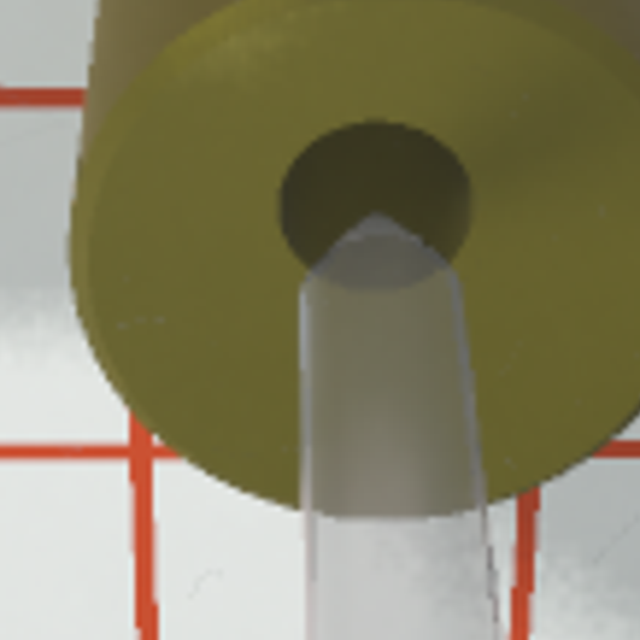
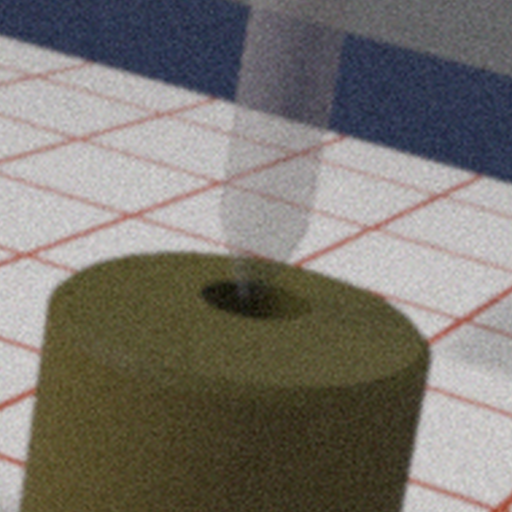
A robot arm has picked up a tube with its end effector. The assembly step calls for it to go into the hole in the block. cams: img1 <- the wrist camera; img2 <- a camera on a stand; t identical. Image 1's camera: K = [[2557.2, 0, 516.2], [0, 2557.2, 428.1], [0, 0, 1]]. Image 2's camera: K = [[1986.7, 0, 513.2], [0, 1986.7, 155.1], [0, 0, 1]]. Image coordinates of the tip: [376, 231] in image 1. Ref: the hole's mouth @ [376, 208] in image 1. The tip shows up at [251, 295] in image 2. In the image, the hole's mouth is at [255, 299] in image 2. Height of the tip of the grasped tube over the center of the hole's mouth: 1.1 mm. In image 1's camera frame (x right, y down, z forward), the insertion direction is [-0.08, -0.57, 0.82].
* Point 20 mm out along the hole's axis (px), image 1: [385, 337]
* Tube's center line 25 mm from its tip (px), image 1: [387, 397]
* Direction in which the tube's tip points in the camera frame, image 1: [-0.08, -0.57, 0.82]
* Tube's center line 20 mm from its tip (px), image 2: [273, 164]
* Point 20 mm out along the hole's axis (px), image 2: [277, 169]
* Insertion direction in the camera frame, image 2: [-0.19, 0.95, 0.25]
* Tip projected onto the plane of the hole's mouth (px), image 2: [250, 302]
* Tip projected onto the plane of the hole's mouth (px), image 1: [376, 224]
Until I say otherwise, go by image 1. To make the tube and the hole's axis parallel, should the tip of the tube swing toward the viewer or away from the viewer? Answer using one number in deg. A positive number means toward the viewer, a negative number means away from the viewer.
0
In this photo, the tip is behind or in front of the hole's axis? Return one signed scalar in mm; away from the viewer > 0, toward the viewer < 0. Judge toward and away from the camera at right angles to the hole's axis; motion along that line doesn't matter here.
+2
